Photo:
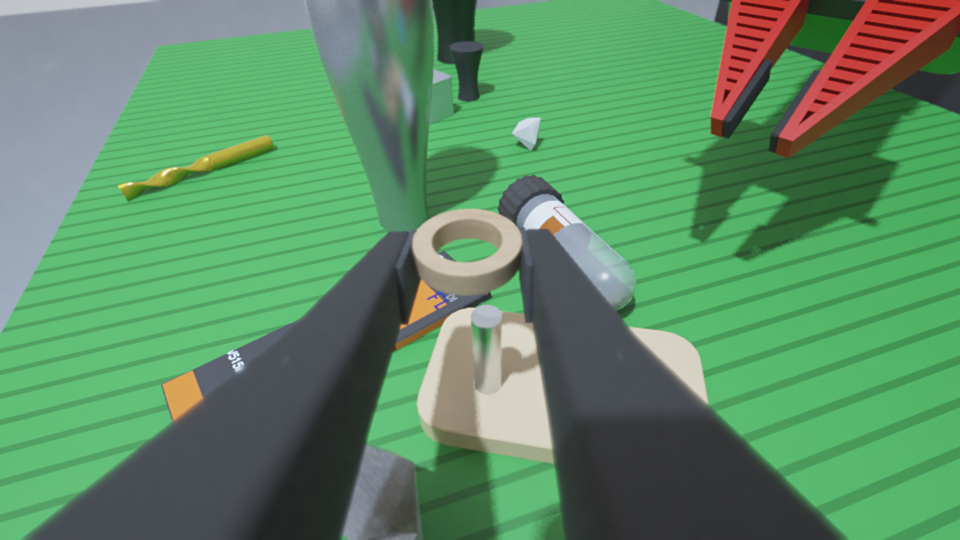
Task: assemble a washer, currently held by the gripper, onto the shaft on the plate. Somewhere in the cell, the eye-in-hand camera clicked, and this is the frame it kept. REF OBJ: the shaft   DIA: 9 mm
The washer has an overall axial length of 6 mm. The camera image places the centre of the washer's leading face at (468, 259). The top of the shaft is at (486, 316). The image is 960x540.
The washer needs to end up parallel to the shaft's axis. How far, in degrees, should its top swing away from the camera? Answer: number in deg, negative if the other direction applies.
0

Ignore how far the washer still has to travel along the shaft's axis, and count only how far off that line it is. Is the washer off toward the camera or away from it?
toward

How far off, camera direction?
1.4 mm too close to the camera.

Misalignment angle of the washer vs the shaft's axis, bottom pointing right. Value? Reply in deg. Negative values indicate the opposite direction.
0

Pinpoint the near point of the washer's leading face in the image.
(468, 296)

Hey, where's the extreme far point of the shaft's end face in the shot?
(485, 305)

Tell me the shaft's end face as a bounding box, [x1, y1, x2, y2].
[470, 304, 501, 327]

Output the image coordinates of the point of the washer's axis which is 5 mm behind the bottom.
(467, 244)

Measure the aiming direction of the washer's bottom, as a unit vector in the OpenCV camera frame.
[0.03, 0.75, 0.66]

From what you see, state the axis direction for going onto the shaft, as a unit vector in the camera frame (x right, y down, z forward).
[0.03, 0.75, 0.66]

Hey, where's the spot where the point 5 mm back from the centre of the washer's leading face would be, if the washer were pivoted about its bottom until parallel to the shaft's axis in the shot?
(467, 244)

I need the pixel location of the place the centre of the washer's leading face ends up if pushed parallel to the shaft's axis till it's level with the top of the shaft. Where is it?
(471, 320)

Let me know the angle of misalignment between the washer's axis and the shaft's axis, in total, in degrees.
0
